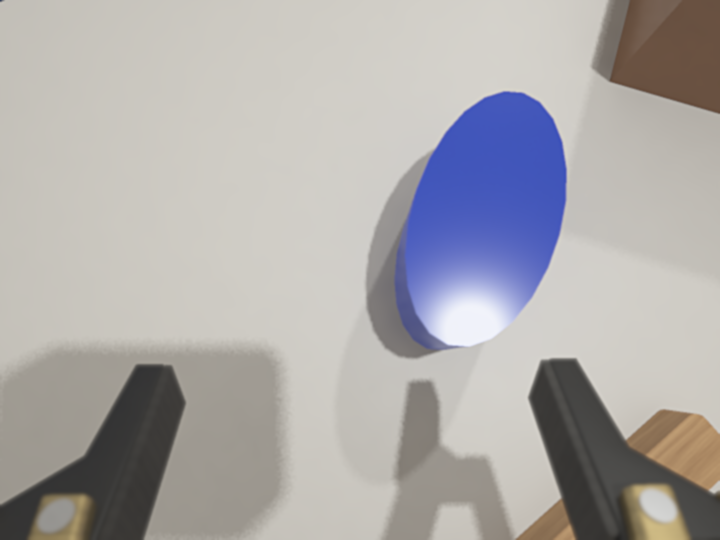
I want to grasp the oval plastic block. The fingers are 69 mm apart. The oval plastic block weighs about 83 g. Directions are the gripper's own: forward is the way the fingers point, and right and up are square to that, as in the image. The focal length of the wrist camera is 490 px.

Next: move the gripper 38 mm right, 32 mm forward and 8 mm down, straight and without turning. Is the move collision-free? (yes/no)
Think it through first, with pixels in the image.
Path of the gripper's tip: (357, 380) to (505, 297)
Height above the table: 69 mm to 42 mm
Nothing is in the way.
Answer: yes

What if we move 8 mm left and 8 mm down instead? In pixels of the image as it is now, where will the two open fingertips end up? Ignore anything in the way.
(150, 409) and (485, 404)
